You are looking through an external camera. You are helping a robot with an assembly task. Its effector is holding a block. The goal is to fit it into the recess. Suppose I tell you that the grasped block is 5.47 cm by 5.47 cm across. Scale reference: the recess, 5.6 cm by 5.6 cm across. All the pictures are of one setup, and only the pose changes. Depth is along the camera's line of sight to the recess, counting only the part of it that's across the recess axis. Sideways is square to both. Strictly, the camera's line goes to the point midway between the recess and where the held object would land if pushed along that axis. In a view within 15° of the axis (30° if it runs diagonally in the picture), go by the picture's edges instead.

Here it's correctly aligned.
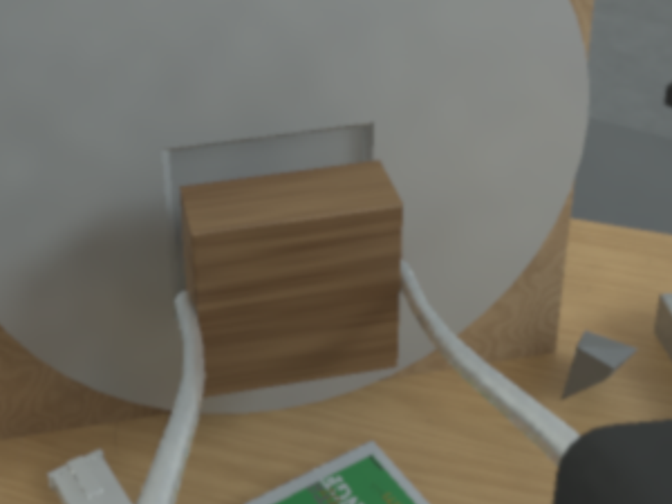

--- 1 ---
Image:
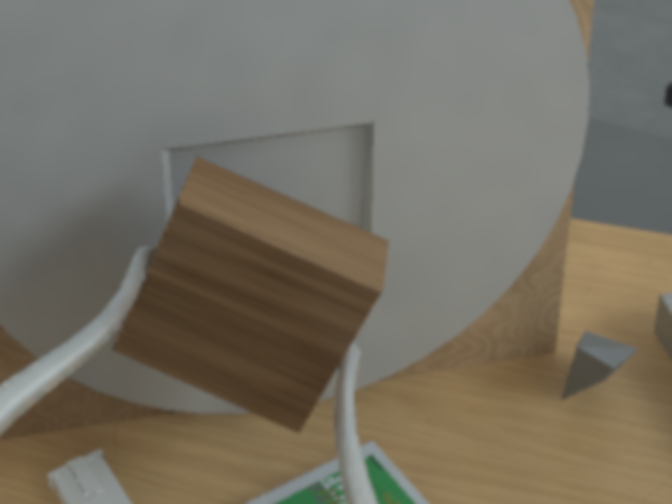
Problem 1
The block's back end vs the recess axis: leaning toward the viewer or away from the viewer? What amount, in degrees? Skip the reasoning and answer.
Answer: 6 deg toward
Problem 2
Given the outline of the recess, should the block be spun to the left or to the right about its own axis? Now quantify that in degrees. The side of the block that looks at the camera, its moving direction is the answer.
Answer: 23 deg left
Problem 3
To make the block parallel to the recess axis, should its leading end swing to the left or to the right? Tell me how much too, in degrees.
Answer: 21 deg left
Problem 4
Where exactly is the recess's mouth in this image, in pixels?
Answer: (271, 224)

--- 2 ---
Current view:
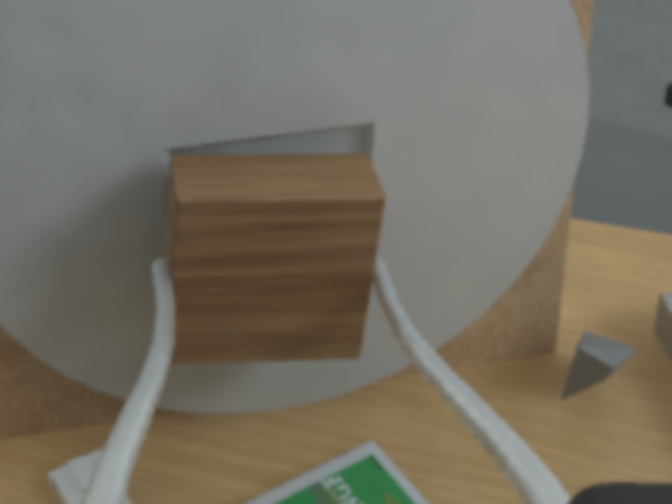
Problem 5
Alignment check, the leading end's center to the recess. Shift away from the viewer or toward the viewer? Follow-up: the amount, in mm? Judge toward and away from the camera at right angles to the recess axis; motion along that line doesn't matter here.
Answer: 2.1 mm away
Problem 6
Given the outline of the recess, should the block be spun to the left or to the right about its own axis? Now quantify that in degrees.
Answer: 7 deg left
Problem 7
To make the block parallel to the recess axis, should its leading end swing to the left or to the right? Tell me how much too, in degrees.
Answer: 2 deg left
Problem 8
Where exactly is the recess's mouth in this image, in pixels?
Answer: (271, 224)

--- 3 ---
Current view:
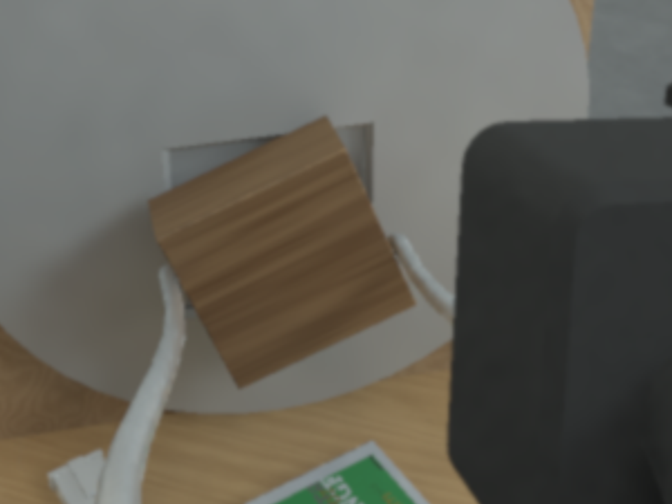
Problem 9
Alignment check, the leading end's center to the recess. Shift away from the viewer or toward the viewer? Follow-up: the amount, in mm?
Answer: 0.3 mm away
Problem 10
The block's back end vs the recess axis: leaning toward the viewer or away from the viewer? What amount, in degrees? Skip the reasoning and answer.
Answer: 6 deg toward
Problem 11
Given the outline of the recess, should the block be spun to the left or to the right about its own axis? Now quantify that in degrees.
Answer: 21 deg right
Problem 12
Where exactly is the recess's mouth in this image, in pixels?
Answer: (271, 224)

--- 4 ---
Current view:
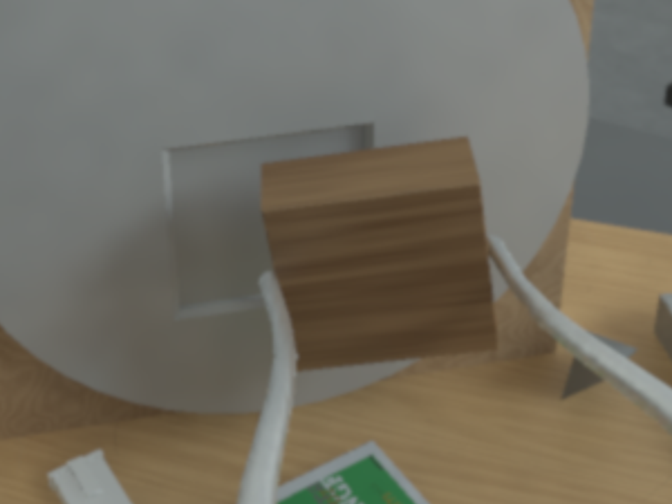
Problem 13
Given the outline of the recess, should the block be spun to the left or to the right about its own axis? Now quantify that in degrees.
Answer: 9 deg right
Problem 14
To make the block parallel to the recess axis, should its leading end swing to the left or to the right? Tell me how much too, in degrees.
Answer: 12 deg left
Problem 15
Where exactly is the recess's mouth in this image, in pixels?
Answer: (271, 224)

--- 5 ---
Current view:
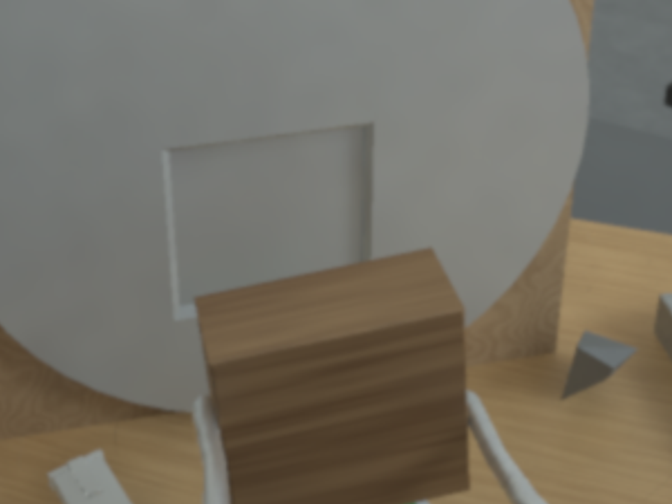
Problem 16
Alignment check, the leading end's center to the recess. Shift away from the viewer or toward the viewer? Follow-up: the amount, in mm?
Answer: 9.4 mm away
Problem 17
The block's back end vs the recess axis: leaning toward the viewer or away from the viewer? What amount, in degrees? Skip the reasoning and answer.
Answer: 0 deg
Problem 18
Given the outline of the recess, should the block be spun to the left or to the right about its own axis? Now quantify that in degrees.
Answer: 5 deg right
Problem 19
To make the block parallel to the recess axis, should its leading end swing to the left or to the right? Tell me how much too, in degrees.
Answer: 0 deg
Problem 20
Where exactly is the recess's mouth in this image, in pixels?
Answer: (271, 224)
